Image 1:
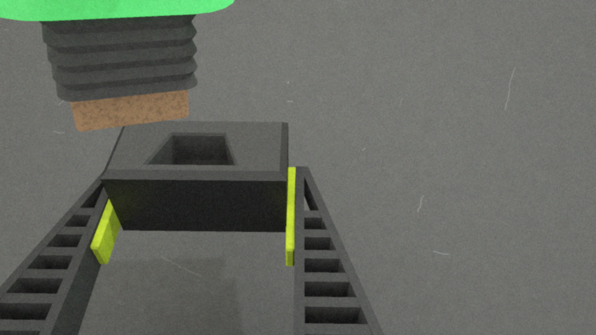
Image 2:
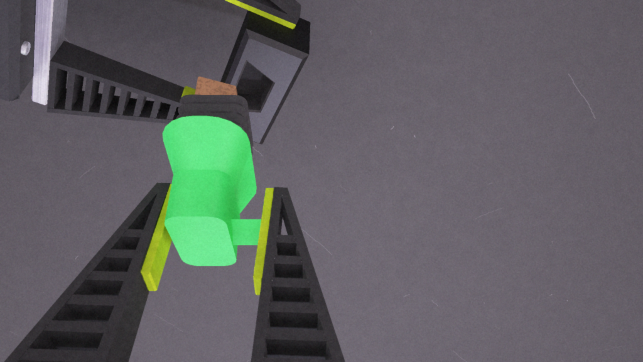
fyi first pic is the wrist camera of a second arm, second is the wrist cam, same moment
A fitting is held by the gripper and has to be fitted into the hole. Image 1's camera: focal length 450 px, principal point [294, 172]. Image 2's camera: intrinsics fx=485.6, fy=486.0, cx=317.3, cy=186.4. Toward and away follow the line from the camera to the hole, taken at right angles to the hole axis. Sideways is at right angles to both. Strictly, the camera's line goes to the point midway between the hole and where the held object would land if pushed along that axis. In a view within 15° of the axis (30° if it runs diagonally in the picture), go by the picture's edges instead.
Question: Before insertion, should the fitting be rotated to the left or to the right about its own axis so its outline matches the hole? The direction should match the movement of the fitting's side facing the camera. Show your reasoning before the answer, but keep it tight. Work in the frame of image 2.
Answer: Across its tip, its midline runs from [205, 100] to [238, 101]
Matched to the hole, that would run from [205, 96] to [237, 105]
So it's rolled about 24° to the left
Answer: Right
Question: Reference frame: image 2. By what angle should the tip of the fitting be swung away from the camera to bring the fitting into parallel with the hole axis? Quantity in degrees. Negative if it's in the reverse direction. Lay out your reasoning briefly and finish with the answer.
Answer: If it were straight, the fitting would be seen about 40° from end-on
It's seen about 47° from end-on
Its rear end leans 47 - 40 = 7° further from the camera, so its tip points nearer to the camera
Answer: 7
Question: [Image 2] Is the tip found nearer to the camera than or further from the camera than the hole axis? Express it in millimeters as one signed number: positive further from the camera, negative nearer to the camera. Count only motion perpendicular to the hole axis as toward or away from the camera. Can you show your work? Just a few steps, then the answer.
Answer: Image 2: tip at [221, 101], hole at [251, 92]
Image 1: tip at [131, 110], hole at [194, 148]
Let g be the gap along the axis, d the offset away from image 2's camera, and s the offset to the right in image 2
s ≈ -9.8 mm
In image 2 it looks 4.8 mm out along the axis: 0.61 g + 0.79 d + 0.03 s = 4.8
In image 1 it looks 11.1 mm out along the axis: 0.75 g - 0.09 d + 0.66 s = 11.1
Solving: g = 22.1 mm, d = -10.7 mm
Answer: -10.7
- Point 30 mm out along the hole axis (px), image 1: [174, 53]
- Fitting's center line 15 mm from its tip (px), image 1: [123, 49]
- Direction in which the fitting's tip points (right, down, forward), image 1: [-0.12, 0.74, 0.66]
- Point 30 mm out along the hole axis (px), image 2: [242, 145]
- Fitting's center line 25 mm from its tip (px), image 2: [213, 160]
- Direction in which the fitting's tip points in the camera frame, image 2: [-0.01, -0.83, 0.56]
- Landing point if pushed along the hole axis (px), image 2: [230, 63]
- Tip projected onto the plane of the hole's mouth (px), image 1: [153, 177]
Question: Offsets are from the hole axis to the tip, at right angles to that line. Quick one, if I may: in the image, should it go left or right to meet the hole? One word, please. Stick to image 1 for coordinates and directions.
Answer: right
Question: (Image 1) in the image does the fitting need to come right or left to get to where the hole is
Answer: right
